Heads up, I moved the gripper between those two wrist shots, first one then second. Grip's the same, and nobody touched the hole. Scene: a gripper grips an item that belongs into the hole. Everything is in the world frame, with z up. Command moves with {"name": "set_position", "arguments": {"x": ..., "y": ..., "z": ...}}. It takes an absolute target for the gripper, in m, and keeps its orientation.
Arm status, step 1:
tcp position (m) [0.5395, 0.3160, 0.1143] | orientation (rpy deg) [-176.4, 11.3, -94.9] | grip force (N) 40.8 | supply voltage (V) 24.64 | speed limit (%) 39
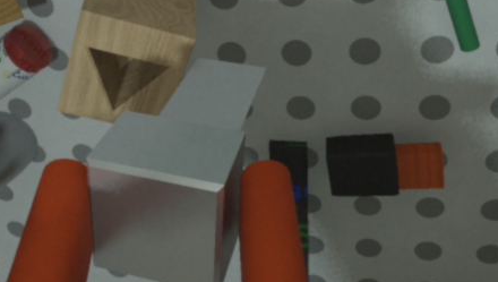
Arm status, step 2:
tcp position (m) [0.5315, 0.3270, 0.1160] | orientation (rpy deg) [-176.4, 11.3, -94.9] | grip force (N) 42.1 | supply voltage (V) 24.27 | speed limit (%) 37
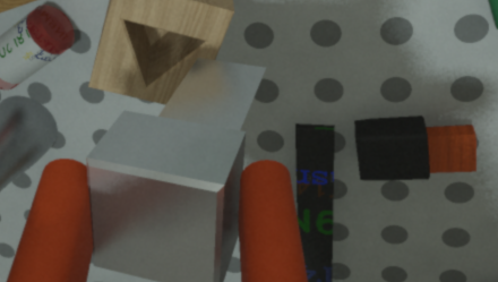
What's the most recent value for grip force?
42.1 N

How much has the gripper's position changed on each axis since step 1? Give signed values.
[-0.0080, 0.0110, 0.0017]
